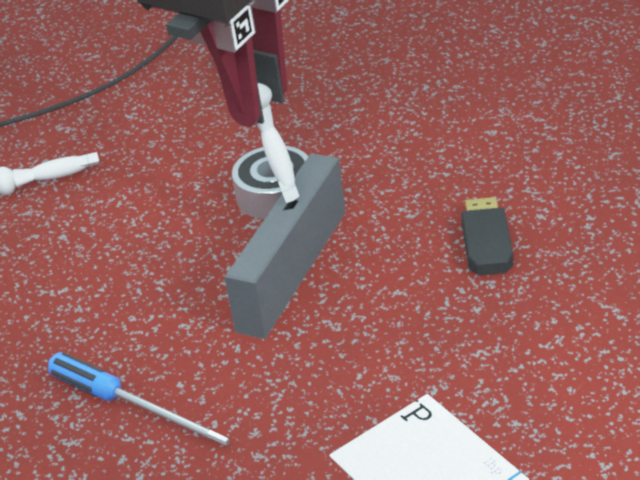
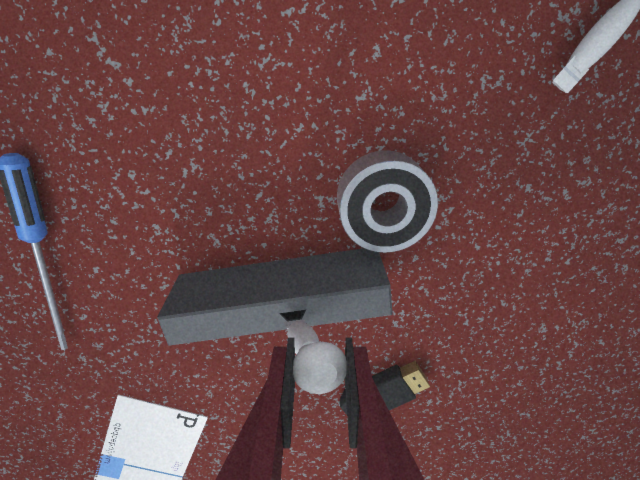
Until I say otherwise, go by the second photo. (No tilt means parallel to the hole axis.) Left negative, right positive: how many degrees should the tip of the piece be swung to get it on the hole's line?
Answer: 9°
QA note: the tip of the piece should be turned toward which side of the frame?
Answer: Right
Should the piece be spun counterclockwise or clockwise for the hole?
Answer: Counterclockwise
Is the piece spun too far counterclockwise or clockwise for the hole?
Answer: Clockwise
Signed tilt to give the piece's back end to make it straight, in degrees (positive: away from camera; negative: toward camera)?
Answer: +24°
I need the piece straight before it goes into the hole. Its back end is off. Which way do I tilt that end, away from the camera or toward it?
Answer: Away from the camera.
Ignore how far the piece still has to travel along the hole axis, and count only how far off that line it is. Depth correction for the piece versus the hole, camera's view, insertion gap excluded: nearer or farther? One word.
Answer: nearer
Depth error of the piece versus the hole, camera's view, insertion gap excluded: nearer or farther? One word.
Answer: farther
